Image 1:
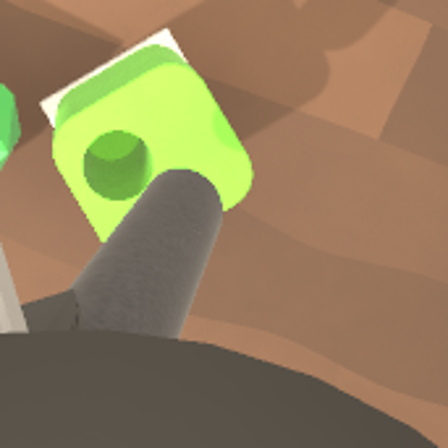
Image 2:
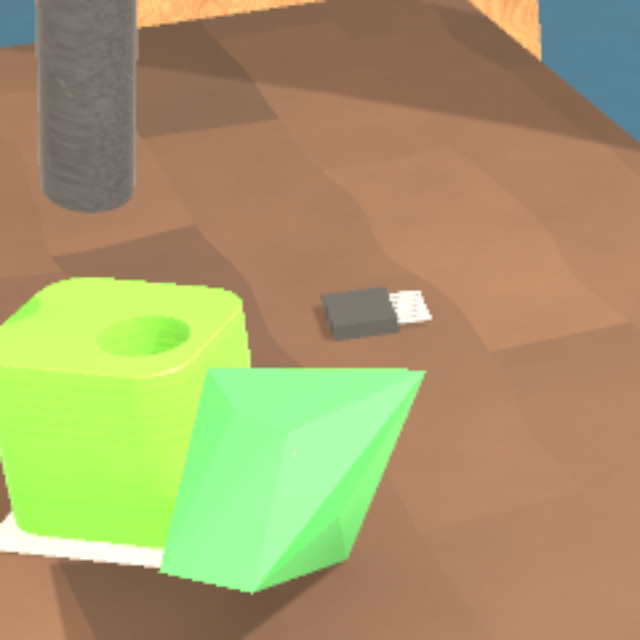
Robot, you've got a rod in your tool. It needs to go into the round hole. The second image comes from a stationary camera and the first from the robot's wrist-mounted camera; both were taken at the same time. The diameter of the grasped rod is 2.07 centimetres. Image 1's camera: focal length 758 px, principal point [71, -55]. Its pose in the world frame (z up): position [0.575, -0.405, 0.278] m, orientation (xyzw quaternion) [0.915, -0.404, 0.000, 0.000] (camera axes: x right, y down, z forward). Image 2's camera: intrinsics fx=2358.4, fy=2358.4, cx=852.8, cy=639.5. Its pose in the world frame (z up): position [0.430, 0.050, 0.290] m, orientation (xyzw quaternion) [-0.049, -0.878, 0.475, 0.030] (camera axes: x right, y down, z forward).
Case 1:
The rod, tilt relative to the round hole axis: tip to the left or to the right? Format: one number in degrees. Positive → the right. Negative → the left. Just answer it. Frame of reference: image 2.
-8
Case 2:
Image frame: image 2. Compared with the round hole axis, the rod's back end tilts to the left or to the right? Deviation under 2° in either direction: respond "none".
Right
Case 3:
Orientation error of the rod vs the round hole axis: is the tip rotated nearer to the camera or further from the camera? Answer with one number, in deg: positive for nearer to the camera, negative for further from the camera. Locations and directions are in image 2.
-16
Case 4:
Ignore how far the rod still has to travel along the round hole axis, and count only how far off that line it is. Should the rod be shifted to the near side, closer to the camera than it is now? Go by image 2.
Yes
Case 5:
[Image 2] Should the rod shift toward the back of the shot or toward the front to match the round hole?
Toward the front
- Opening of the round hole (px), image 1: [118, 165]
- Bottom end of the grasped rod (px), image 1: [182, 207]
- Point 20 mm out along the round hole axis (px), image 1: [122, 186]
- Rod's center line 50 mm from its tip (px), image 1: [139, 285]
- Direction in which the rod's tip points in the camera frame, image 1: [0.31, 0.02, 0.95]
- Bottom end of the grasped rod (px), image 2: [87, 184]
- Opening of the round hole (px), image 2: [143, 336]
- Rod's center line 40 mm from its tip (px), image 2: [86, 34]
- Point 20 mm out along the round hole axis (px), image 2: [129, 255]
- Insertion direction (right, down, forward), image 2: [-0.01, 0.84, 0.55]
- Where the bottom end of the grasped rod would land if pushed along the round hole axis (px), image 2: [111, 315]
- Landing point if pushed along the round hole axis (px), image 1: [166, 170]
